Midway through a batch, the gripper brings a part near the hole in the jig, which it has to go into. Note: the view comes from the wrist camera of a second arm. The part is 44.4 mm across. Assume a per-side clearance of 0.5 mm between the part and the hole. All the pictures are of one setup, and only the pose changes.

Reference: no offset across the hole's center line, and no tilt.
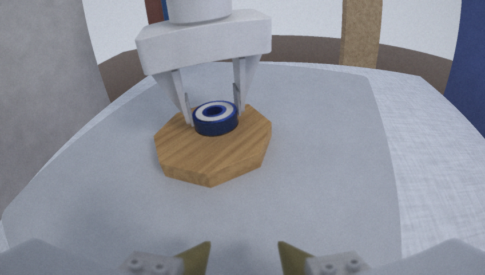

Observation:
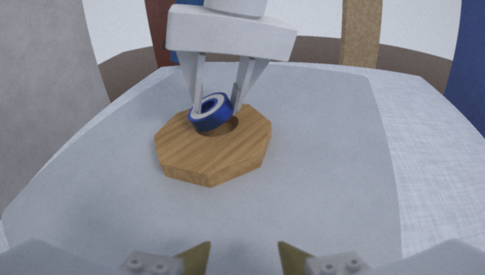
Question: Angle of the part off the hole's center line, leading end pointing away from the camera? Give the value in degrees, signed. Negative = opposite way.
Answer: 1
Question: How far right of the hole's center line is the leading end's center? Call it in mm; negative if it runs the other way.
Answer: -2
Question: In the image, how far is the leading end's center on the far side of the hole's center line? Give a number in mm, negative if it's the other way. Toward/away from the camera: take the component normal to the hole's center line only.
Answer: 2
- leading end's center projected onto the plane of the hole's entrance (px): (214, 122)
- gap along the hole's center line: 8 mm
